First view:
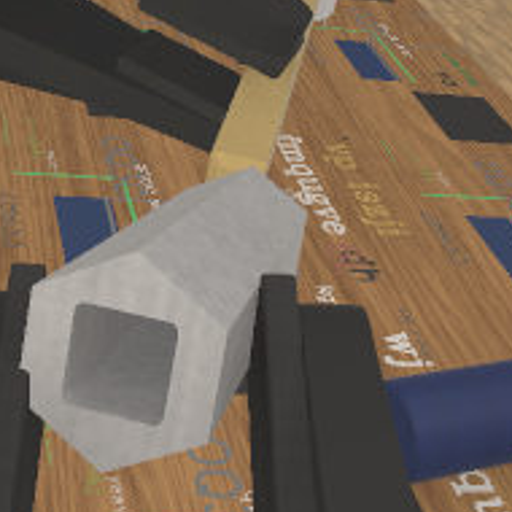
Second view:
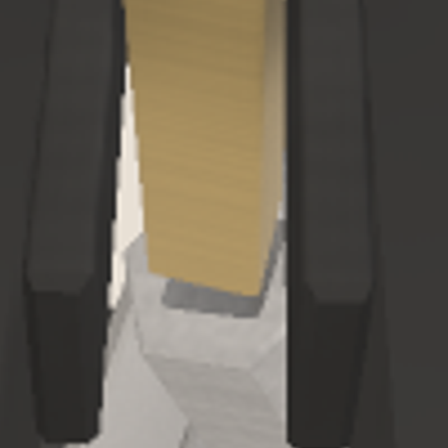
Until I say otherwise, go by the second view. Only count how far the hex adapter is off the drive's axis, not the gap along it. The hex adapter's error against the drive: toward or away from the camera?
Away
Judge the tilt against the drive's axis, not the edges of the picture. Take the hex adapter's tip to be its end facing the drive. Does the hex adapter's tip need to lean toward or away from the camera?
It needs to lean toward the camera.
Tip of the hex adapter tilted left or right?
Left
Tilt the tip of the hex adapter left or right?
Right
